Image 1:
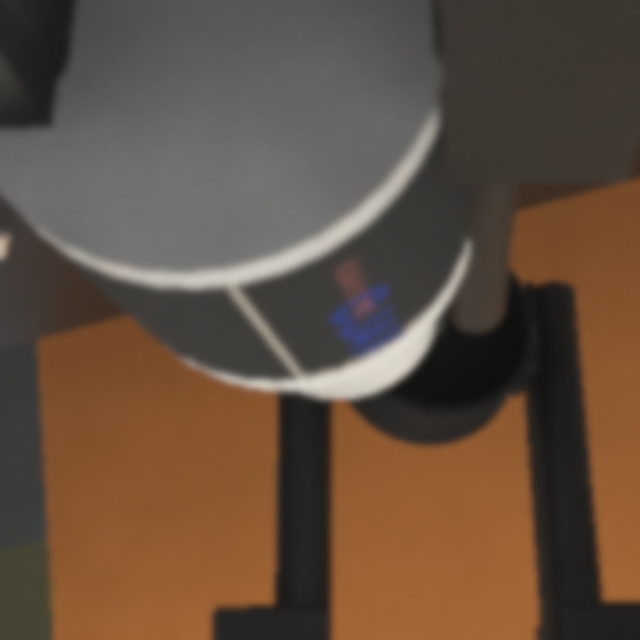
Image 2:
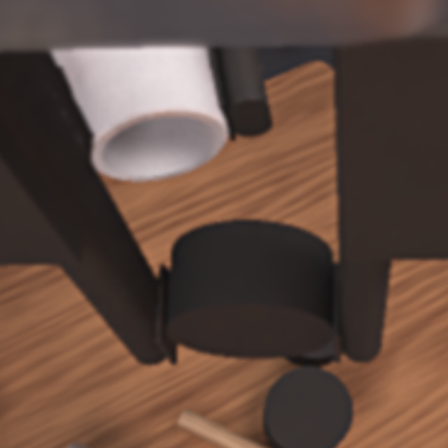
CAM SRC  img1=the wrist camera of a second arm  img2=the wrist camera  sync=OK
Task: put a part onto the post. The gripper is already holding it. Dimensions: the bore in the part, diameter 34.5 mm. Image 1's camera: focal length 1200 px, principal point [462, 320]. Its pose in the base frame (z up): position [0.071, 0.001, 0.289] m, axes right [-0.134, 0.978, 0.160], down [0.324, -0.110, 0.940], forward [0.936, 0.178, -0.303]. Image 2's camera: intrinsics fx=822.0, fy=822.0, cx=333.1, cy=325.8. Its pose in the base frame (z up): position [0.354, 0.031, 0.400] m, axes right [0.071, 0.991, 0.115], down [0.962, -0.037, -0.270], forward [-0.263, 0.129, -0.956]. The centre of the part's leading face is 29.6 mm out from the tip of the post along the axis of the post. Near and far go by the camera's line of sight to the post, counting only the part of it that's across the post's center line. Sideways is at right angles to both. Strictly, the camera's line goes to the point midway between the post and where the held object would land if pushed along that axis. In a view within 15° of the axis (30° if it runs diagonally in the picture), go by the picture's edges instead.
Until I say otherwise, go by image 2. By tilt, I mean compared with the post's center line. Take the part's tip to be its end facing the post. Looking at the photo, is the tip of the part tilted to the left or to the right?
To the right.
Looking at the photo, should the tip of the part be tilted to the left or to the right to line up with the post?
To the left.
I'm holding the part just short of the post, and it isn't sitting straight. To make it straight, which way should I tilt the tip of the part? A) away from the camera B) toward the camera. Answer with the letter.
B
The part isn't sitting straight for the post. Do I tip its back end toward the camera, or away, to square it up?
Away
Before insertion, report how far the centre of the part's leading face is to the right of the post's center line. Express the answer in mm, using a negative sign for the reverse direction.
14.4
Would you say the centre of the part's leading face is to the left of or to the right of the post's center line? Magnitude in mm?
right, 14.4 mm
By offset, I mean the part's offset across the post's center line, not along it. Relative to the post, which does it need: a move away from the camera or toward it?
toward
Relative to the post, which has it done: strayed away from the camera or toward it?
away
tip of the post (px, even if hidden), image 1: [342, 304]
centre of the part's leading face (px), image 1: [441, 321]
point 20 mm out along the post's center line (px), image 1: [361, 339]
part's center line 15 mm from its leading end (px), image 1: [428, 350]
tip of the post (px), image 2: [160, 148]
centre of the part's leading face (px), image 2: [252, 255]
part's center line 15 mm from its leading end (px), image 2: [251, 316]
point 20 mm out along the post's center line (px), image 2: [179, 225]
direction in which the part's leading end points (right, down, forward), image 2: [-0.01, -0.94, 0.34]
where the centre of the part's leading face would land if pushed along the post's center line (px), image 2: [222, 143]
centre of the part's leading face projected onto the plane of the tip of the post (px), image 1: [426, 268]
